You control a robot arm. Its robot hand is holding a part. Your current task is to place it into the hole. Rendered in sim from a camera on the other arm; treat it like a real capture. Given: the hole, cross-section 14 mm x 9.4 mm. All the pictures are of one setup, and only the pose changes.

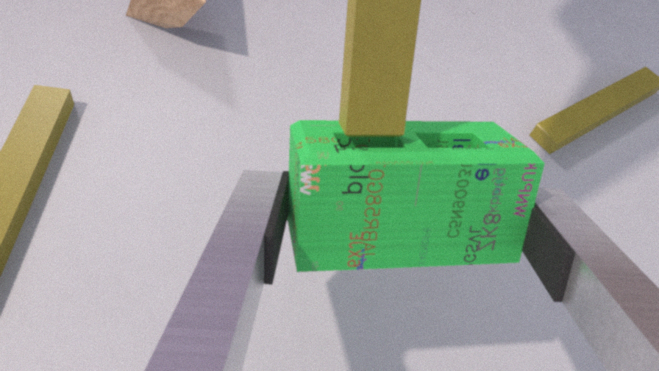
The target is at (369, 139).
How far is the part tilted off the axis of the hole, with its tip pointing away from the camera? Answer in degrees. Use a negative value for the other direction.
0
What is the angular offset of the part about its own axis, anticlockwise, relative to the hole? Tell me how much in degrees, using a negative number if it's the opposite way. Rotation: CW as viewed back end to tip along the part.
0
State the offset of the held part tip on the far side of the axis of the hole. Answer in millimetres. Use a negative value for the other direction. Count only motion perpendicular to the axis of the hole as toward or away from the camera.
0
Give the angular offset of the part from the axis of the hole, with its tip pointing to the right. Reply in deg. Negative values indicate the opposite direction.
0
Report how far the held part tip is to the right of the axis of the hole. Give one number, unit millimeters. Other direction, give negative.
0
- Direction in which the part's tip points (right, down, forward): [-0.06, 0.90, 0.43]

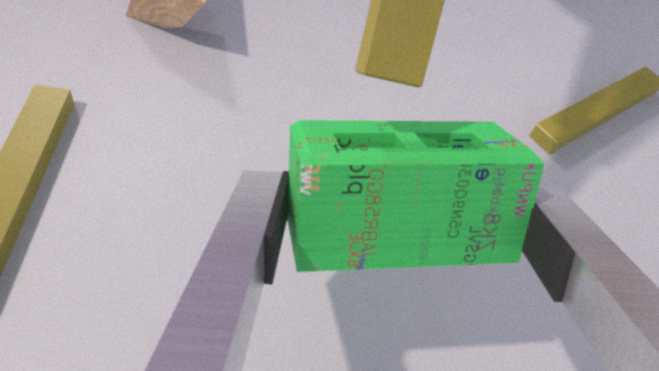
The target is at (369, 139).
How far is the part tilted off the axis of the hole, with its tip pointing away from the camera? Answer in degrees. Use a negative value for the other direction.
-13
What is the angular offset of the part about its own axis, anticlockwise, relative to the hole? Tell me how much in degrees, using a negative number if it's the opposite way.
+1
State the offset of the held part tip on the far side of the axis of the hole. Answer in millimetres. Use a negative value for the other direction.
+1
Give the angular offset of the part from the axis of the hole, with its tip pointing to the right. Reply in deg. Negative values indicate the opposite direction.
-8
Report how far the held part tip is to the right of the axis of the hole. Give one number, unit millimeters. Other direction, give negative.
+2
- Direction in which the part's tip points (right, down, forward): [-0.22, 0.95, 0.23]

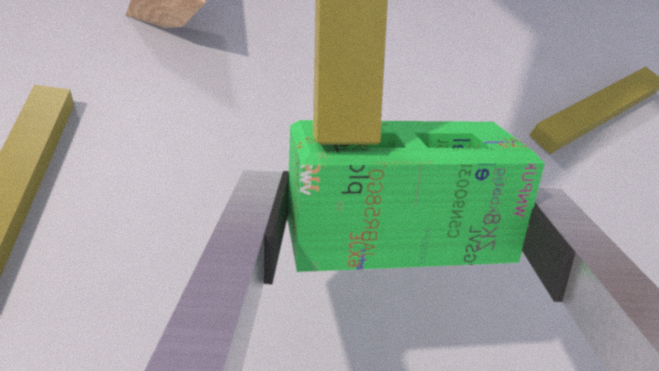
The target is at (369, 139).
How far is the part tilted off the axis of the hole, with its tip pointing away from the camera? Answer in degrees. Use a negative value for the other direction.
-9
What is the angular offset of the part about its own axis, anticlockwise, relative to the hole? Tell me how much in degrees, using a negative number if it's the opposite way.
-2
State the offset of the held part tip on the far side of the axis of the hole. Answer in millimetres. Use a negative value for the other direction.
-7
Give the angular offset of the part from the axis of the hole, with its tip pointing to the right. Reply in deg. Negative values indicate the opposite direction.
+3
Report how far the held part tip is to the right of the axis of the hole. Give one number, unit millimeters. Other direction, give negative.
-5
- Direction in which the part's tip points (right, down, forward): [-0.03, 0.96, 0.28]

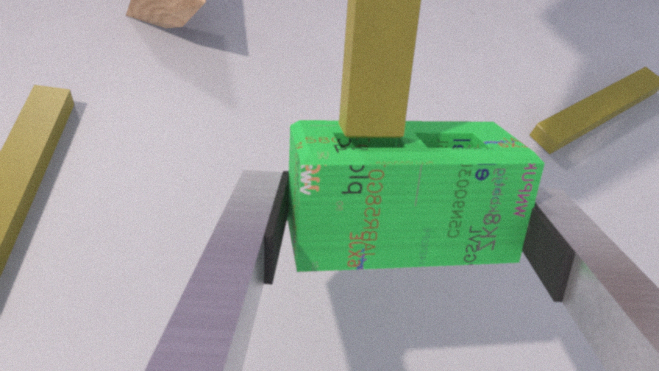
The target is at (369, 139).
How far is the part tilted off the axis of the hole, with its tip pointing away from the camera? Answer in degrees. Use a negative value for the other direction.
0
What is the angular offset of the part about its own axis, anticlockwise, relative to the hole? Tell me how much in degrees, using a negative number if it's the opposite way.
0
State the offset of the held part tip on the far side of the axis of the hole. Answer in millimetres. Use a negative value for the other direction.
0
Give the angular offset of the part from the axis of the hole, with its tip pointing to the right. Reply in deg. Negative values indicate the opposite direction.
0
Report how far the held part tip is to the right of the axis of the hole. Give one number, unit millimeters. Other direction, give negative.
0
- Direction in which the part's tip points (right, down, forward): [-0.06, 0.90, 0.43]

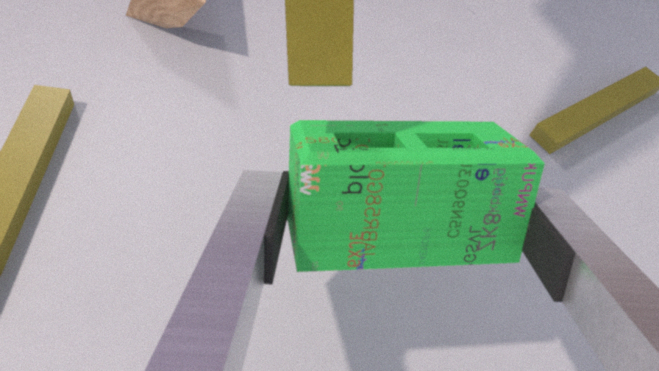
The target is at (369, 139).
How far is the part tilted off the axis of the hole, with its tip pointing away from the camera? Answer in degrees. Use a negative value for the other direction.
+5
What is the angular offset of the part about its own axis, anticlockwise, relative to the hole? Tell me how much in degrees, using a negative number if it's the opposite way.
-10
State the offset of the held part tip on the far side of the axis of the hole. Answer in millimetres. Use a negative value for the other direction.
-3
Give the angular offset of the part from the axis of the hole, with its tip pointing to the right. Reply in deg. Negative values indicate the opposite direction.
+3
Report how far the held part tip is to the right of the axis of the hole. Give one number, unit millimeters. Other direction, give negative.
-11
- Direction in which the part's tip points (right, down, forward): [0.00, 0.86, 0.50]

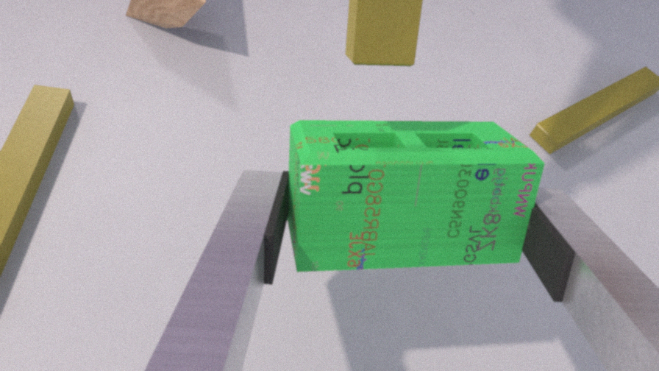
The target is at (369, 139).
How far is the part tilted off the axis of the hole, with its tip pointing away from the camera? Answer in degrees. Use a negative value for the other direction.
0
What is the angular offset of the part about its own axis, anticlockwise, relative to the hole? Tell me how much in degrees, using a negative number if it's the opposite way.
0
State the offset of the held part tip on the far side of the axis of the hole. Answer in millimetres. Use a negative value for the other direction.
0
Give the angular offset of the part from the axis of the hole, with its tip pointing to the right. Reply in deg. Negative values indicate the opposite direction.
0
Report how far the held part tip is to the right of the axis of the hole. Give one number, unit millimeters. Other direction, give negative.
0
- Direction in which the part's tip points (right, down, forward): [-0.06, 0.90, 0.42]

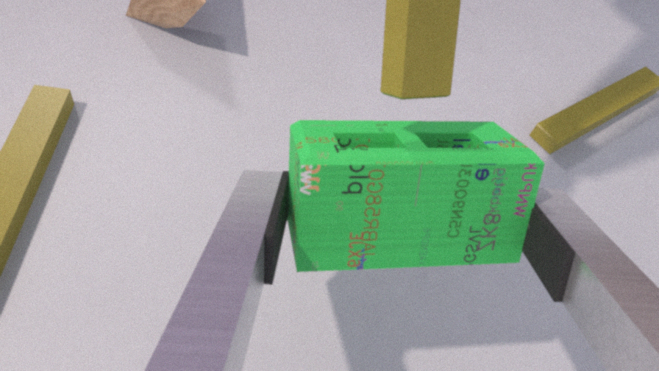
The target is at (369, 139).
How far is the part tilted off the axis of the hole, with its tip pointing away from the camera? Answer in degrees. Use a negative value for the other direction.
-6
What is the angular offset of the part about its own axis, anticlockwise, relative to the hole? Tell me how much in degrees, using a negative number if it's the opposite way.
+18
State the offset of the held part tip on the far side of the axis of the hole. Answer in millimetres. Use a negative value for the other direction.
+3
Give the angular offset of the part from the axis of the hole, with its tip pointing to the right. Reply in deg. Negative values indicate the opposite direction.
+2
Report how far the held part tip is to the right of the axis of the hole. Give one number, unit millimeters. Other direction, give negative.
+8
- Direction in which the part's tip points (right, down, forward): [-0.03, 0.95, 0.32]

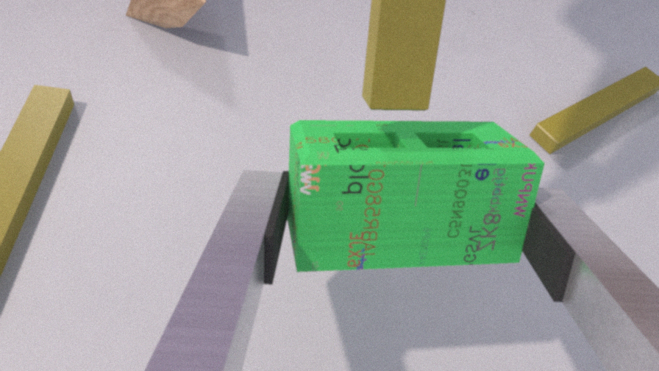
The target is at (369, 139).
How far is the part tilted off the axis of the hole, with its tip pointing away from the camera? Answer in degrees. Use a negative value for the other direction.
+2
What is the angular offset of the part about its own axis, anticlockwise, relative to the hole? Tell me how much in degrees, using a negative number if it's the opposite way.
-1
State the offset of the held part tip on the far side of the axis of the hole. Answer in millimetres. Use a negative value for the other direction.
+1
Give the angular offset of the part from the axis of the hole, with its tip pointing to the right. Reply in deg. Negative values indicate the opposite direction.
-1
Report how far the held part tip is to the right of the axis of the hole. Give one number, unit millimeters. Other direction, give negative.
+4
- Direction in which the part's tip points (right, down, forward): [-0.07, 0.89, 0.46]
